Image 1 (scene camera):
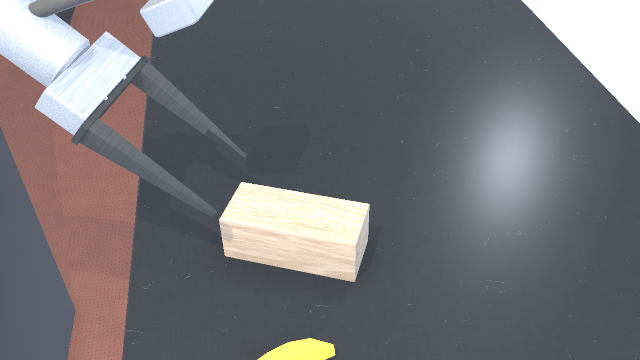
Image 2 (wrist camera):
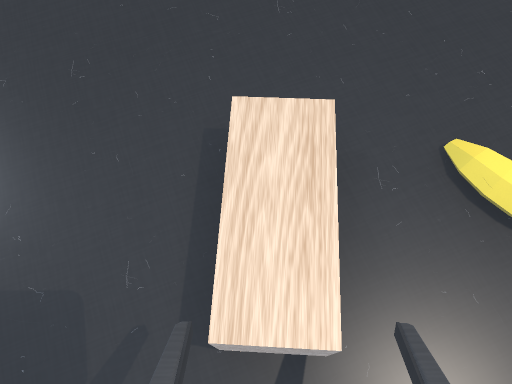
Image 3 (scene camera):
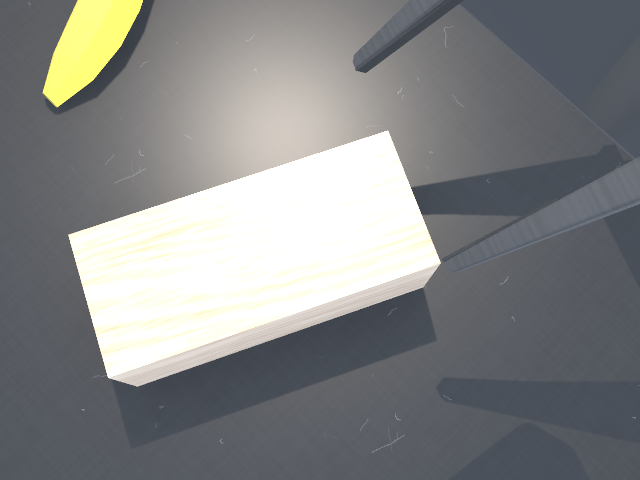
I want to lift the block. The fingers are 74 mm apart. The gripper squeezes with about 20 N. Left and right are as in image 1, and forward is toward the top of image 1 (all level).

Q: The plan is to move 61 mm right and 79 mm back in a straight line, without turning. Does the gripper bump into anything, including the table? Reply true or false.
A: false
